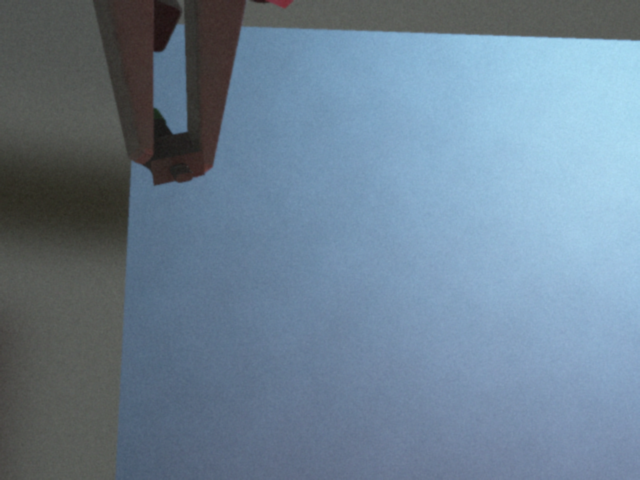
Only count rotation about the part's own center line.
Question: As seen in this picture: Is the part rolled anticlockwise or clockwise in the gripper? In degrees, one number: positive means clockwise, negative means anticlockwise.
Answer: -27.9
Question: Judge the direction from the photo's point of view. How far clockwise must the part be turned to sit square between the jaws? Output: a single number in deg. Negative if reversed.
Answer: 27.9
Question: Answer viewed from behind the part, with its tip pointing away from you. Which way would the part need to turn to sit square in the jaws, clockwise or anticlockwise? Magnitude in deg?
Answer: anticlockwise, 27.9 degrees
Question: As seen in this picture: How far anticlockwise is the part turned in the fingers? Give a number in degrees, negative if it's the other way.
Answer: 27.9
